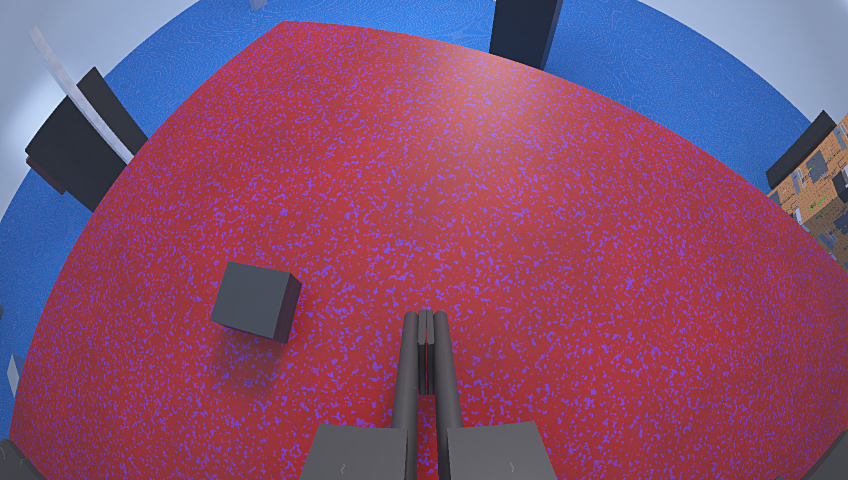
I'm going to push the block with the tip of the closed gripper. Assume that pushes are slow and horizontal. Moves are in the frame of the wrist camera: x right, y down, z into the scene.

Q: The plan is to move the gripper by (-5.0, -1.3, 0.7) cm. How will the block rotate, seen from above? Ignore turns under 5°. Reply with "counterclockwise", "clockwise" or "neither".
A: counterclockwise

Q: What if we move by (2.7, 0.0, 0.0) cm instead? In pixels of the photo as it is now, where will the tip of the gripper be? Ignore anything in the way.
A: (507, 332)

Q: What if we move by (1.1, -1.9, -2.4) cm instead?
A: (471, 285)
